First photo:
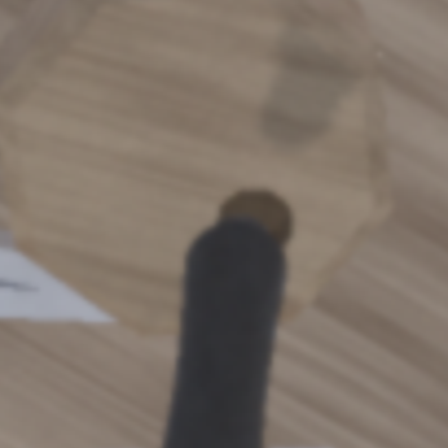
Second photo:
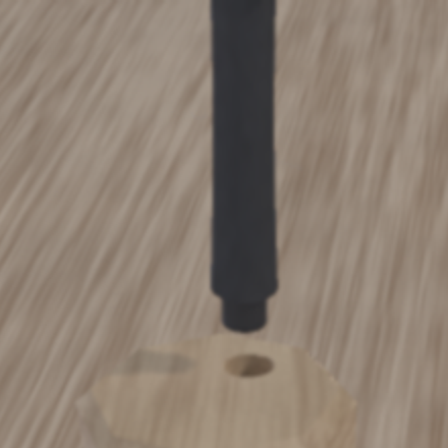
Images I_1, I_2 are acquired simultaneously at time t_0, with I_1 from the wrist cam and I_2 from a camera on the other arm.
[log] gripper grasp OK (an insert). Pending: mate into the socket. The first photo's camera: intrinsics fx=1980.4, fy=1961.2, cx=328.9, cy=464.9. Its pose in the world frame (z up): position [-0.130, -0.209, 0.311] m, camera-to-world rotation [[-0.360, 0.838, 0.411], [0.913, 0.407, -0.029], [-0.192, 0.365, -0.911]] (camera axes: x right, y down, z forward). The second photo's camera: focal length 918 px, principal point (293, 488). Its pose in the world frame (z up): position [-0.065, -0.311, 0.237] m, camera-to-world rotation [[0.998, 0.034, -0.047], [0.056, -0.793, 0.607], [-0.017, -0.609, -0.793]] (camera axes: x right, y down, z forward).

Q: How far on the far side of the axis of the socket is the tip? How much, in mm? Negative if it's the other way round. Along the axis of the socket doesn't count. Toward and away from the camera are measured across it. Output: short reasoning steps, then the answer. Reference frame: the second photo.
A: The second photo: tip at (244, 322), socket at (248, 365)
The first photo: tip at (238, 246), socket at (254, 225)
Let g be the gap along the axis, d the offset away from the second photo's camera, and s the offset to the right in the second photo
s ≈ -0.4 mm
In the second photo it looks 5.2 mm out along the axis: 0.89 g + 0.46 d = 5.2
In the first photo it looks -1.5 mm across the axis (right is positive): 0.93 d - 0.37 s = -1.5
Solving: g = 6.8 mm, d = -1.8 mm
So: -1.8
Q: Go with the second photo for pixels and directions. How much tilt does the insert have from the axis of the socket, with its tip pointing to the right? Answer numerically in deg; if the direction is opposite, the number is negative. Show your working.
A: Tip at (244, 322)
30 mm back along its center line: (243, 61)
If it were straight, that would be at (235, 55)
The difference has a component of 7.8 px to the right
At about 9.79 px/mm, that's 7.8 / 9.79 = 0.8 mm
Its back end leans asin(0.8 / 30) = 2° that way, so its tip points to the left
So: -2
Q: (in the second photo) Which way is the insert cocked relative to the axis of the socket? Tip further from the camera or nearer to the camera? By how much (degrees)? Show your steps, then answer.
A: If it were straight, the insert would be seen about 65° from end-on
It's seen about 60° from end-on
Its back end leans 65 - 60 = 5° nearer to the camera, so its tip points further from the camera
So: 5° further
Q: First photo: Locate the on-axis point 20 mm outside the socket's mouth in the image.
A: (268, 320)
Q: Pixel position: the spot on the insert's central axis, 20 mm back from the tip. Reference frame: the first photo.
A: (225, 349)
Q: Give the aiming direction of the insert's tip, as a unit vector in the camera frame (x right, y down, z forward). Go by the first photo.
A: [0.01, -0.47, 0.88]
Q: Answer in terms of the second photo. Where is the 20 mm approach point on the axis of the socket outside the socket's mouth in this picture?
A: (244, 210)
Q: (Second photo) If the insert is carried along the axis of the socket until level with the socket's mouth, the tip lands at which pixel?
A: (246, 371)
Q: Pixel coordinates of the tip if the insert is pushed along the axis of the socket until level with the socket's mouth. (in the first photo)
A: (235, 216)
